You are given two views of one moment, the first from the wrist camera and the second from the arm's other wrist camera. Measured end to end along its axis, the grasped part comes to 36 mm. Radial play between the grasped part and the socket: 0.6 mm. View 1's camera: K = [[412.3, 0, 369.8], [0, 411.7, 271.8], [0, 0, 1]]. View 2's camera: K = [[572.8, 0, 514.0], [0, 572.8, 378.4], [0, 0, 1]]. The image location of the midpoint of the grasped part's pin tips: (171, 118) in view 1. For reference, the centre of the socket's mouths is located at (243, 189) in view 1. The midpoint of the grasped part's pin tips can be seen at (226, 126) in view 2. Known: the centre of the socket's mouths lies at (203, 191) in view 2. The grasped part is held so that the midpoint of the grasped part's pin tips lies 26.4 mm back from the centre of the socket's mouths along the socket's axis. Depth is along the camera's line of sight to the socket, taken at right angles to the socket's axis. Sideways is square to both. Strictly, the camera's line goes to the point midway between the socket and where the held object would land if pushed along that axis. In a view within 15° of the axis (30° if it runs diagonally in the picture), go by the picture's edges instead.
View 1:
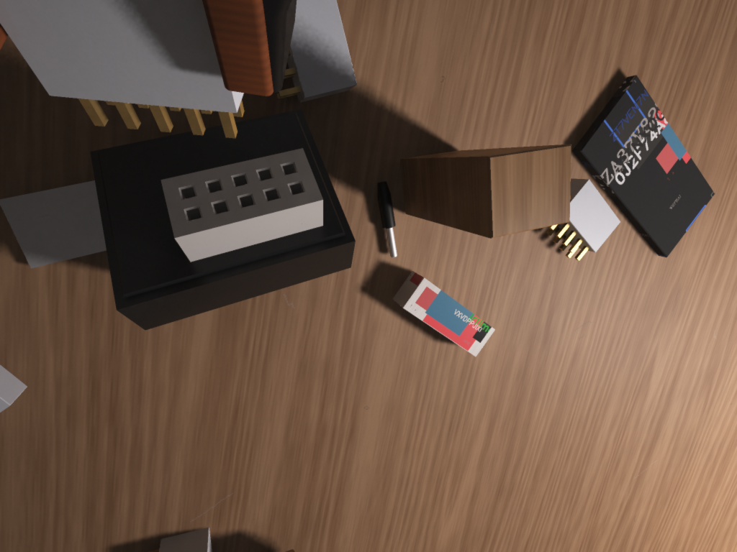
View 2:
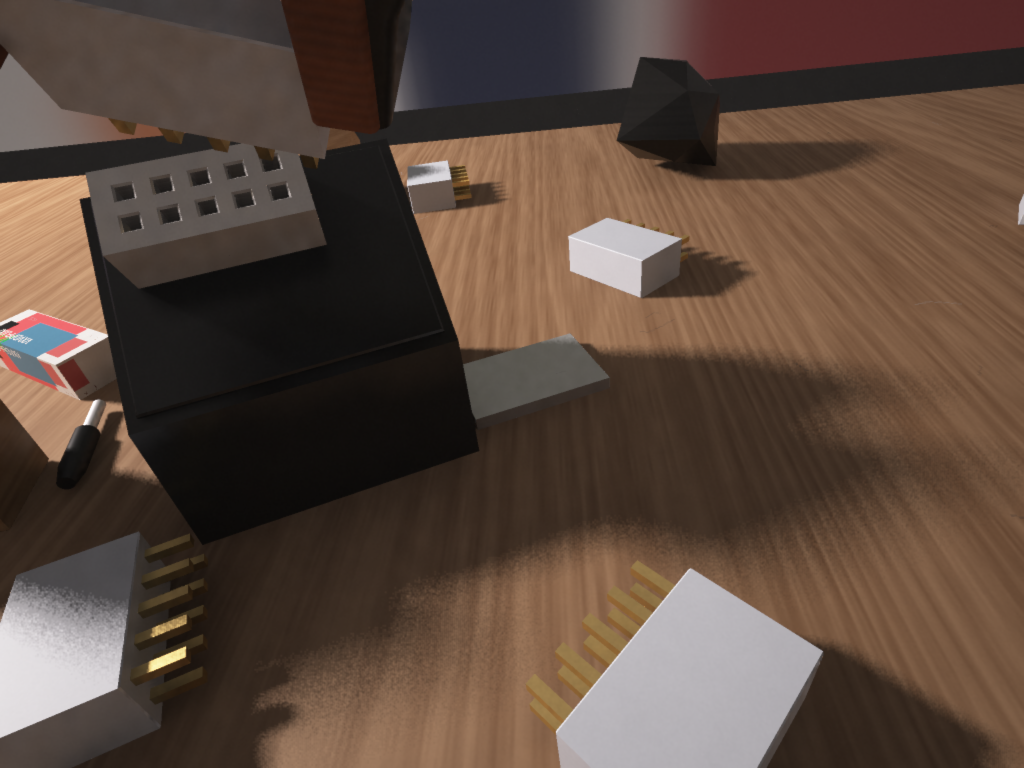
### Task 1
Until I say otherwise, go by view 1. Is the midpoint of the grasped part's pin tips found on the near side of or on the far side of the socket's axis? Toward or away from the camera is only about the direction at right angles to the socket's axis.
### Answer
far side
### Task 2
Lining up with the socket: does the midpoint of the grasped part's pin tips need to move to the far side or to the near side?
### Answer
near side
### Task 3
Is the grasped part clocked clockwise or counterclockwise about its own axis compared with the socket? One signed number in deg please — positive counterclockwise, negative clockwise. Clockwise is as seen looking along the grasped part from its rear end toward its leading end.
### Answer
-25
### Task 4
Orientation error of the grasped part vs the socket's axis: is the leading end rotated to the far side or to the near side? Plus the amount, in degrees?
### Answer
7° to the near side
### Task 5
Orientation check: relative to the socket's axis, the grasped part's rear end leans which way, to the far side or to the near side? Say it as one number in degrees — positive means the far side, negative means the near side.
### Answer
+7
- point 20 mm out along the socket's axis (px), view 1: (230, 146)
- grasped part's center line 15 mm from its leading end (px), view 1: (148, 62)
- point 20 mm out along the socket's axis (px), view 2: (165, 130)
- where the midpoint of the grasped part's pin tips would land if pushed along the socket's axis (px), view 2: (263, 206)
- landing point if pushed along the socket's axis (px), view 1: (199, 180)
